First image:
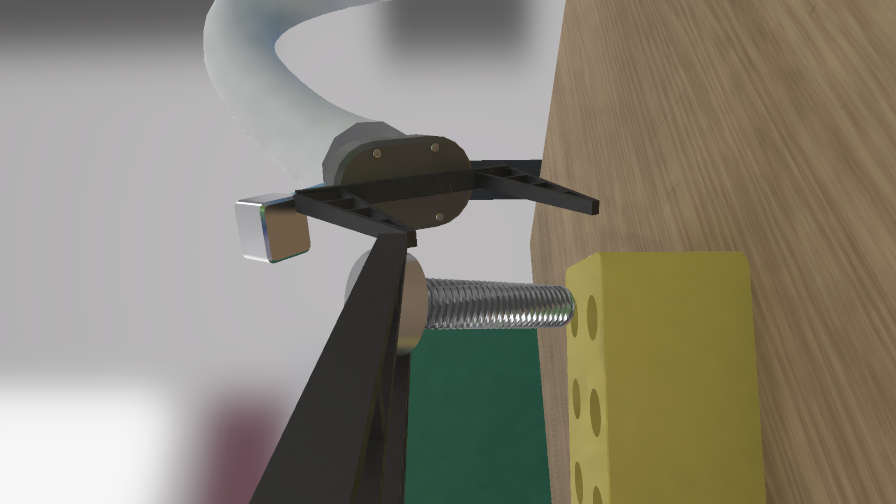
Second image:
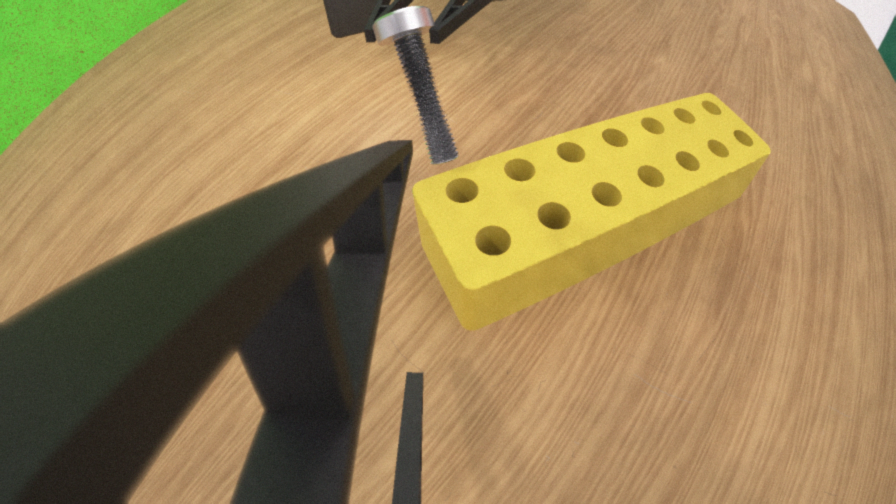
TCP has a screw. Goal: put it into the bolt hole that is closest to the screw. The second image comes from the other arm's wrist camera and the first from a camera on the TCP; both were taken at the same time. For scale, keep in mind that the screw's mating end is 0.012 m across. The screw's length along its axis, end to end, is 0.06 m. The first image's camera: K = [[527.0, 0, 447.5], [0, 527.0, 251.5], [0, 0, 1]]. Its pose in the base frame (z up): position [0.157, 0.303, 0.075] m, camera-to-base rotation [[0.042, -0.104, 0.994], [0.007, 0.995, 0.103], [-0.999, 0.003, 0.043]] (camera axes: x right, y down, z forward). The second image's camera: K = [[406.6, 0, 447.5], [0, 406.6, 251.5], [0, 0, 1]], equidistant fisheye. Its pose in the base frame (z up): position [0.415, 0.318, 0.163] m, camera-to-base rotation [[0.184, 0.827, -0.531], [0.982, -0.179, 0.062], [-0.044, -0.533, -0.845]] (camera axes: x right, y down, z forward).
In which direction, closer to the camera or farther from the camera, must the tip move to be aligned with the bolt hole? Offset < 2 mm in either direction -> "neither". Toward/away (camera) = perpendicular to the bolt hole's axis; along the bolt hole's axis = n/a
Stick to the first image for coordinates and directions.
Farther
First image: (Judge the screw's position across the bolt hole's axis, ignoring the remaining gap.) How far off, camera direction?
8 mm too close to the camera.
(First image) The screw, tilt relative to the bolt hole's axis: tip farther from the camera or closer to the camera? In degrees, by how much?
Farther, 38 deg
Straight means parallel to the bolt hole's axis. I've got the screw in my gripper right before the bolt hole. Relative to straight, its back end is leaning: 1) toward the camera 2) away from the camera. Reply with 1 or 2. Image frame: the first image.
1
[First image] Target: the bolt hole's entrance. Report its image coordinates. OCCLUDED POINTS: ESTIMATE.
(592, 317)
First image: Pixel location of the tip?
(559, 306)
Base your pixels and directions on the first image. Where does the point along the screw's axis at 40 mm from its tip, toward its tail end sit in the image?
(441, 303)
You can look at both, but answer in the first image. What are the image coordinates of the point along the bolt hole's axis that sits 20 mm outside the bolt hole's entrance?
(523, 317)
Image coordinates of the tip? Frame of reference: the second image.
(445, 160)
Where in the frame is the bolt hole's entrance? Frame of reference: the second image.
(462, 190)
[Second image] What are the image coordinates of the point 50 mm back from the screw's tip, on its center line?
(407, 39)
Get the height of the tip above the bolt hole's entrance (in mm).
11 mm
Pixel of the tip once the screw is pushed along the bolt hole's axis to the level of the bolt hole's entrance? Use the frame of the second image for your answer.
(446, 178)
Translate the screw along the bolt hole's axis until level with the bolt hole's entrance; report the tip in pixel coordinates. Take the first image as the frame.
(598, 306)
